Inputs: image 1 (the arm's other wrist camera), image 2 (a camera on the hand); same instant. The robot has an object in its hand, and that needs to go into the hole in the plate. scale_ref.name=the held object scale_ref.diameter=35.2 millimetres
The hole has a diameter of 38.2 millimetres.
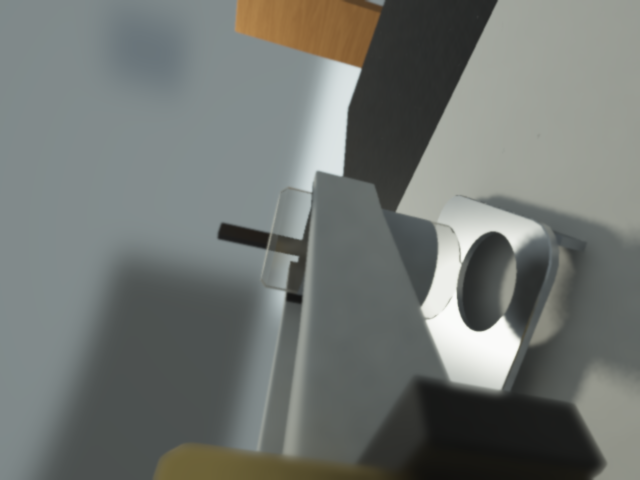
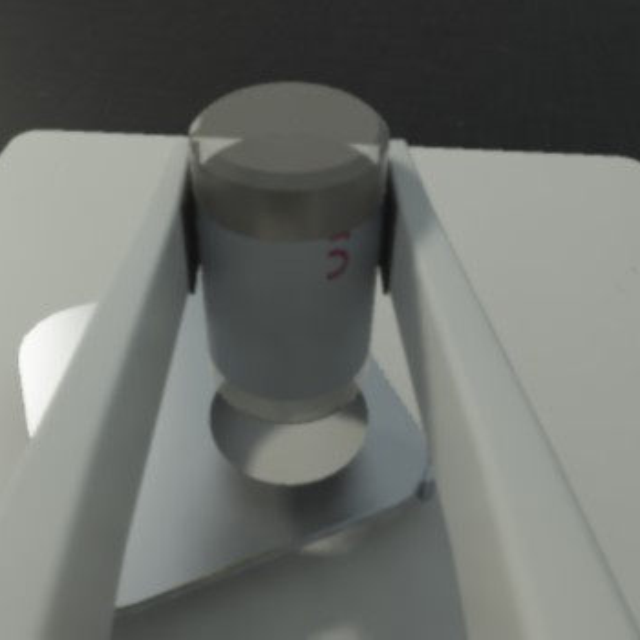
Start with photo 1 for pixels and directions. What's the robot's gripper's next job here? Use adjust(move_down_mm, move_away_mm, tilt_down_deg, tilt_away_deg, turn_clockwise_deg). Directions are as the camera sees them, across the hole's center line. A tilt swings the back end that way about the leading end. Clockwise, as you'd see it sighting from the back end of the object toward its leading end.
adjust(-0.5, 0.7, 0, 0, 0)
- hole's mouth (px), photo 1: [482, 280]
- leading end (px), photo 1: [438, 272]
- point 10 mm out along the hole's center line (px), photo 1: [458, 275]
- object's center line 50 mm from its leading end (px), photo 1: [305, 243]
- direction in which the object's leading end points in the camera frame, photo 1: [0.96, 0.22, 0.15]
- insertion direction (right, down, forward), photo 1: [0.96, 0.22, 0.15]
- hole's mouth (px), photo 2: [288, 412]
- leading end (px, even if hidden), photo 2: [288, 364]
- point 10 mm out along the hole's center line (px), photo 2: [288, 384]
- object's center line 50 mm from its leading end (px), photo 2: [289, 180]
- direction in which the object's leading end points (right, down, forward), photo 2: [0.00, 0.81, 0.59]
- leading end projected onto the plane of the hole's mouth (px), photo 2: [288, 415]
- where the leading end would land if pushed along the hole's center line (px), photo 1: [483, 282]
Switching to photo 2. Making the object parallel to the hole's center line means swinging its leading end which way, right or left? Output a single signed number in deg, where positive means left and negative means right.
0
